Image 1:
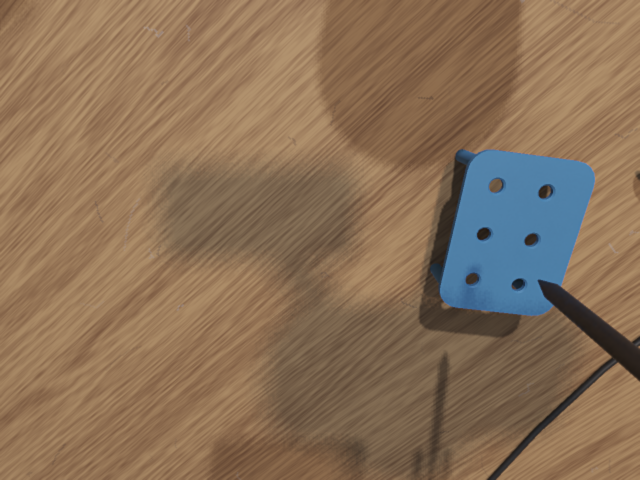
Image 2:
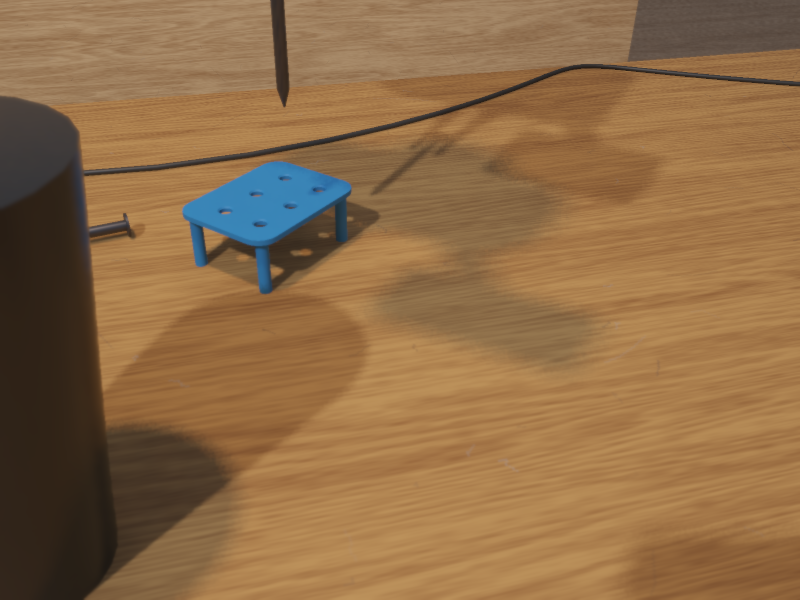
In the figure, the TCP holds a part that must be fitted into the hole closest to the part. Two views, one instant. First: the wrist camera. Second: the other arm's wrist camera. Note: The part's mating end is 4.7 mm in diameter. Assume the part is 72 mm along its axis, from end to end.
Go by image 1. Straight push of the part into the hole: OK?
Yes. It's lined up and straight, so push it straight in.
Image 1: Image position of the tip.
[538, 280]
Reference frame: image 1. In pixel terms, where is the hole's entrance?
[484, 235]
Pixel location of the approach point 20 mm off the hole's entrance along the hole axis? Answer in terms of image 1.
[507, 254]
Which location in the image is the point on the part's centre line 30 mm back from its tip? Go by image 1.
[608, 338]
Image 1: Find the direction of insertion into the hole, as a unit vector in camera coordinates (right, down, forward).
[-0.02, -0.32, 0.95]
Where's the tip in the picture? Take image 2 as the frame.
[284, 107]
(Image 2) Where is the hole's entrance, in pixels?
[290, 205]
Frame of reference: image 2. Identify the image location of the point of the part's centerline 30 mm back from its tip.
[278, 24]
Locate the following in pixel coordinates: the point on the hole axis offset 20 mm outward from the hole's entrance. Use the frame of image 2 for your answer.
[287, 158]
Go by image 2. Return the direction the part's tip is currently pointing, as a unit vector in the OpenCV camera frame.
[-0.01, 0.83, 0.56]
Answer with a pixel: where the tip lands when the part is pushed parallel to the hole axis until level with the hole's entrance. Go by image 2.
[290, 205]
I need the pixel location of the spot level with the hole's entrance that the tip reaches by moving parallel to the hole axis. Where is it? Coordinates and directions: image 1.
[484, 235]
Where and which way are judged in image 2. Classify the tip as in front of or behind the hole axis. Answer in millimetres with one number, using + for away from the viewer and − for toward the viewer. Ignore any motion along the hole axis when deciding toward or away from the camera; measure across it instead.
0.0
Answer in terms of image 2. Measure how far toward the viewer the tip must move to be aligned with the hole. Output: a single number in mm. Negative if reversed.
0.0
